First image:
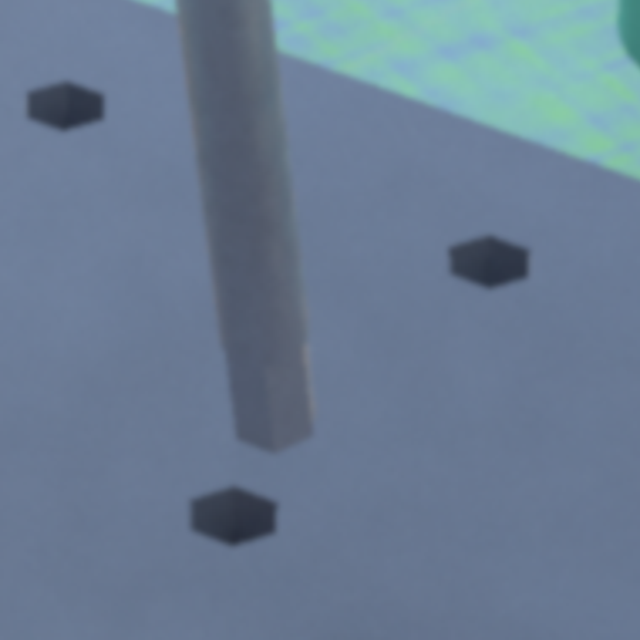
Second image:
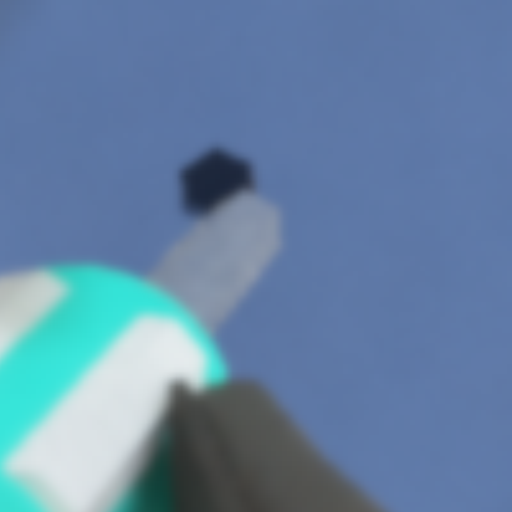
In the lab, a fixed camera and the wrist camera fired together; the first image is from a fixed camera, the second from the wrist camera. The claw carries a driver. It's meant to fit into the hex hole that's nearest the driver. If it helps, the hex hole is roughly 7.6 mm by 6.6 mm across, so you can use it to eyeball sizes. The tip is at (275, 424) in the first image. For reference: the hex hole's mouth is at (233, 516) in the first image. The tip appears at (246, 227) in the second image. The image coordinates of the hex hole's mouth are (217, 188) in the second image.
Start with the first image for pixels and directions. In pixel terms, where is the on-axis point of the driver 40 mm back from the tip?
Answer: (228, 44)

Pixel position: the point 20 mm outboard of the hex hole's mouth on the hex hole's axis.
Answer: (240, 302)

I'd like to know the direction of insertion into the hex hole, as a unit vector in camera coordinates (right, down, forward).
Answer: [-0.03, 0.81, 0.58]

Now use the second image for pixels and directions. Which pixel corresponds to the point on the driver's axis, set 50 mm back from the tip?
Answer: (129, 361)

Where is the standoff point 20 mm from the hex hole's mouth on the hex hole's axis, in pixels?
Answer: (228, 228)

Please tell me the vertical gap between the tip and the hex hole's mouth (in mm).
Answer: 8.3 mm

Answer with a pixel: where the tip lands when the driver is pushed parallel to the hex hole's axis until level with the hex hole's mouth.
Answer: (241, 211)

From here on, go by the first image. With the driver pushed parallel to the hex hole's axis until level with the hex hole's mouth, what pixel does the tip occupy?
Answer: (272, 512)

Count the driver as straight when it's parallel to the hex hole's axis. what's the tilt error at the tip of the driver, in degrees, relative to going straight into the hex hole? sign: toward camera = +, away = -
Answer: -11°

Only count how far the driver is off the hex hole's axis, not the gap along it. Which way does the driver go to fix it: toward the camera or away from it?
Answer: Toward the camera, 0.7 mm.

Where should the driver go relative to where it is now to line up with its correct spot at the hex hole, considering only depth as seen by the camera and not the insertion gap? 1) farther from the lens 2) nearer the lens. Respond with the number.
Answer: 2

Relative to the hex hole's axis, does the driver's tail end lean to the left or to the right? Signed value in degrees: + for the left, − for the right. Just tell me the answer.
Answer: 6

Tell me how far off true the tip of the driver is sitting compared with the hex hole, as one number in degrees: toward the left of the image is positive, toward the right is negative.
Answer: -6°

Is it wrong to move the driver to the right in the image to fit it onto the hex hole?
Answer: Yes

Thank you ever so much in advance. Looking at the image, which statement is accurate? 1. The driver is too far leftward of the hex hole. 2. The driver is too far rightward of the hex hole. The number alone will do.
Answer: 2

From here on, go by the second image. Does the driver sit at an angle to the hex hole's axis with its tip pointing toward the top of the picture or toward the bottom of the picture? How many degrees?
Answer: Up, 1 degree

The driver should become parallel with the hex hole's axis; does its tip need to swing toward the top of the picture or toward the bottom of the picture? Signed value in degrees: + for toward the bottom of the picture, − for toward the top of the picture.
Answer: 1
